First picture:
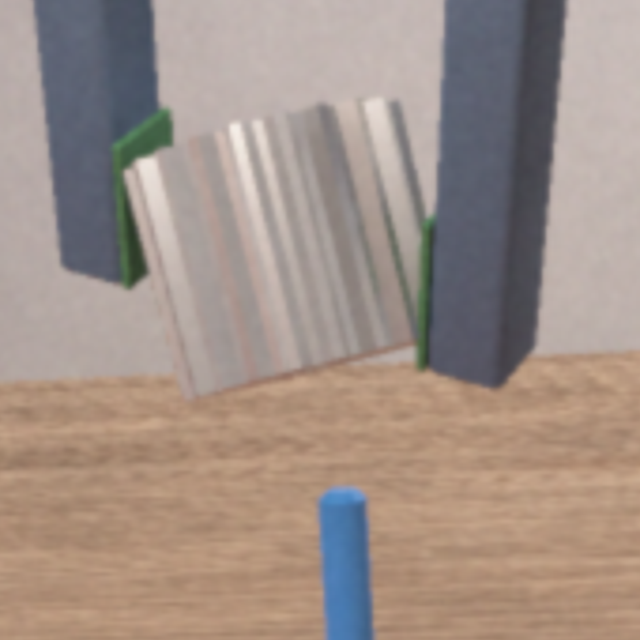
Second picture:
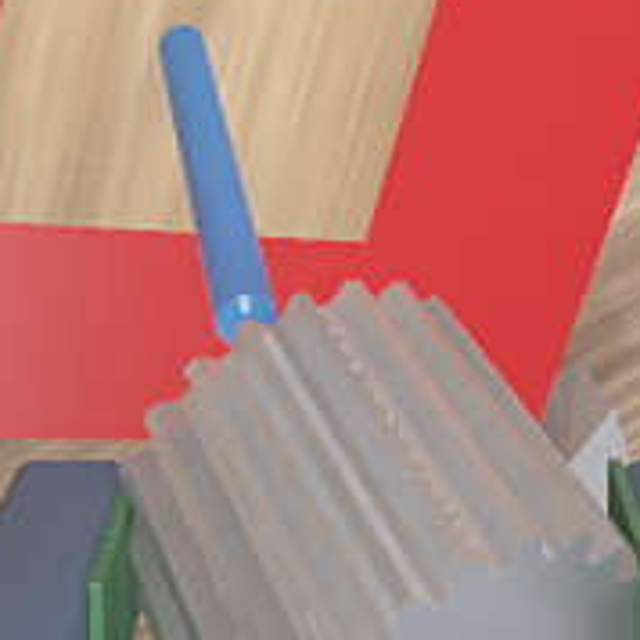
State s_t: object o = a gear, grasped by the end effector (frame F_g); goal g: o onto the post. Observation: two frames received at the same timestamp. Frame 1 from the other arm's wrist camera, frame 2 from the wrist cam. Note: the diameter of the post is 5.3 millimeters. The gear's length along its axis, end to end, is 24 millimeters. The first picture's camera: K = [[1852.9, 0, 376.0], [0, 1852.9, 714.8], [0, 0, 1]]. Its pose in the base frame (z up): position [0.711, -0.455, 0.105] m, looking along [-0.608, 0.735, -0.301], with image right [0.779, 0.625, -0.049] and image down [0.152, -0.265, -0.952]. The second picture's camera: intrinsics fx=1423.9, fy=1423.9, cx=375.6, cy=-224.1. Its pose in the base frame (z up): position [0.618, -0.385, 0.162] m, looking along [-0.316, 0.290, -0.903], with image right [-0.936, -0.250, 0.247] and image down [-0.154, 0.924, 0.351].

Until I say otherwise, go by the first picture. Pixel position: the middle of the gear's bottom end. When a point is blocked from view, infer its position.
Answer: (319,367)

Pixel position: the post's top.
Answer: (341,489)

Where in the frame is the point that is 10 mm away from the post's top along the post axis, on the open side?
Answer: (336,396)

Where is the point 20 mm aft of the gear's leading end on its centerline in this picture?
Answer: (271,176)

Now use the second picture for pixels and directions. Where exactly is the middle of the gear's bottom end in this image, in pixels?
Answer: (301,444)

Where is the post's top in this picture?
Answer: (248,328)

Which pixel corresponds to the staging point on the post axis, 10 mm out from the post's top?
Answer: (270,419)

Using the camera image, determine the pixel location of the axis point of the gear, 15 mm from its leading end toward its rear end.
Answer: (396,610)

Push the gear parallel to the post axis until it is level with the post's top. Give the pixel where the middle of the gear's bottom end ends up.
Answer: (270,324)

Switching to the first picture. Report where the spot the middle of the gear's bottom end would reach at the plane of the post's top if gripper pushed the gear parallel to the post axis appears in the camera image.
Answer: (326,489)

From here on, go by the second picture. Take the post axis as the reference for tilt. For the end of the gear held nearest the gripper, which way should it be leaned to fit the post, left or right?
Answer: left

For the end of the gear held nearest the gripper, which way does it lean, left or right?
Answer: right

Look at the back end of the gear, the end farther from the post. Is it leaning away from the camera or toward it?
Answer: Away

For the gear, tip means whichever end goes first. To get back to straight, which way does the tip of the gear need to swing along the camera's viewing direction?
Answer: Away from the camera

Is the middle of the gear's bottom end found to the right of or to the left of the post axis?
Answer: Right

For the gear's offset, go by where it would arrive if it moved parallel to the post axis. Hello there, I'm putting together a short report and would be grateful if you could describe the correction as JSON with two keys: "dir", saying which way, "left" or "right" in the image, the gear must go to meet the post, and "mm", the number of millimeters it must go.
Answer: {"dir": "left", "mm": 1.8}

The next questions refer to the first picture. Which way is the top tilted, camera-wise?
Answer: Away from the camera.
